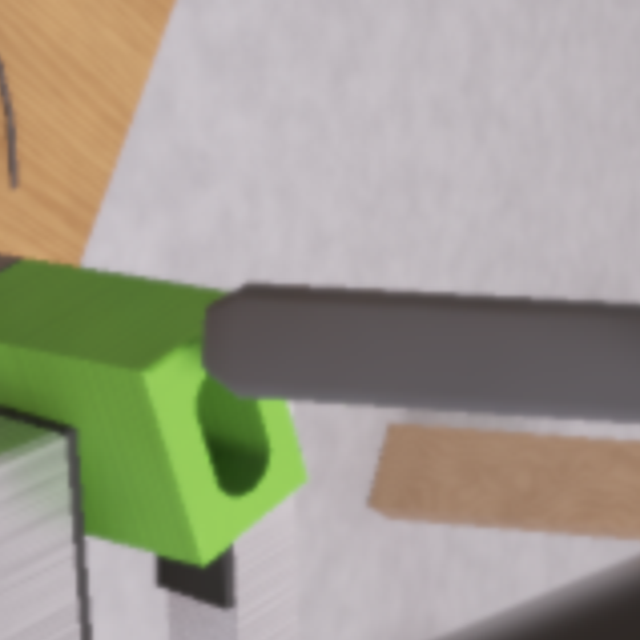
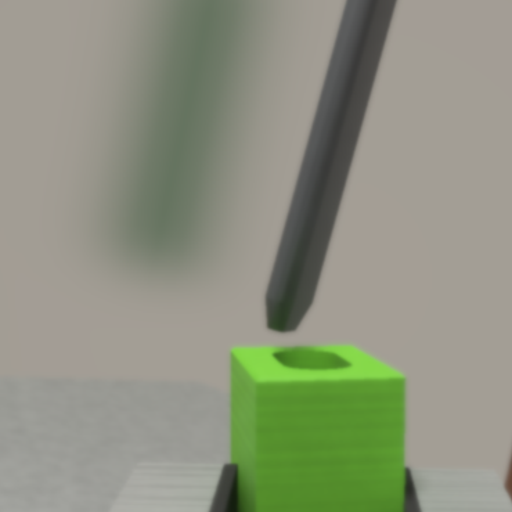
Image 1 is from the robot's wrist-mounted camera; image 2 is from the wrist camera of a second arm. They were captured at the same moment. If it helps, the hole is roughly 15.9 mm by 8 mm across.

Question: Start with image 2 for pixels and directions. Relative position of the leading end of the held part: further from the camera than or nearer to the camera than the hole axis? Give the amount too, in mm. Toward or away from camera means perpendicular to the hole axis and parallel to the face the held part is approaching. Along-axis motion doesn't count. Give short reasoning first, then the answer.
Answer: Image 2: leading end at (281, 329), hole at (310, 359)
Image 1: leading end at (209, 337), hole at (234, 429)
Let g be the gap along the axis, d the offset away from image 2's camera, and s the offset to the right in image 2
s ≈ -3.6 mm
In image 2 it looks 3.9 mm out along the axis: 0.99 g + 0.15 d = 3.9
In image 1 it looks -8.5 mm across the axis (down is positive): -0.86 d - 0.52 s = -8.5
Solving: g = 2.1 mm, d = 12.1 mm
So: further, 12.1 mm
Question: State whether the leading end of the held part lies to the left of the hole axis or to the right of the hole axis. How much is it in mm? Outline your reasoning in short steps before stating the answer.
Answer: Leading end at (281, 329), hole at (310, 359)
Gap along the axis ≈ 2.1 mm
Pushed straight in, it lands at (281, 345)
Its miss has a component of 29.2 px to the left
Scale that way ≈ 8.07 px/mm
Offset = 29.2 / 8.07 = 3.6 mm
So: left, 3.6 mm
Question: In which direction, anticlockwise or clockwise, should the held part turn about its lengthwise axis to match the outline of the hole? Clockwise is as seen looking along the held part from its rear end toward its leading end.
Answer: anticlockwise
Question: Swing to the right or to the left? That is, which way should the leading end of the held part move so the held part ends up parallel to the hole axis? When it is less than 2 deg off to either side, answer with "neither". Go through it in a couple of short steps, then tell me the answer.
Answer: Leading end at (281, 329)
30 mm back along its center line: (343, 104)
If it were straight, that would be at (282, 96)
The difference has a component of 60.8 px to the right
At about 7.81 px/mm, that's 60.8 / 7.81 = 7.8 mm
Its rear end leans asin(7.8 / 30) = 15° that way, so its leading end points to the left
So: right
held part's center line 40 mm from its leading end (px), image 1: (585, 360)
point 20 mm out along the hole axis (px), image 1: (382, 461)
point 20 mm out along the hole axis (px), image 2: (311, 189)
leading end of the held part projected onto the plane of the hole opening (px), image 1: (194, 334)
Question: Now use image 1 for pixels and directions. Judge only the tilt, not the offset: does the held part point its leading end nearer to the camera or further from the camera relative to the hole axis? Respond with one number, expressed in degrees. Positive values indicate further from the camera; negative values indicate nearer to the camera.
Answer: -14
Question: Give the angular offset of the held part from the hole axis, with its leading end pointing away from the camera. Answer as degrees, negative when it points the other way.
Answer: -14
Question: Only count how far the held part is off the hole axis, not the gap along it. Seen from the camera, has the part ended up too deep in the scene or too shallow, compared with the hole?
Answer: Too shallow
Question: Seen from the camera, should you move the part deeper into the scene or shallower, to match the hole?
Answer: Deeper
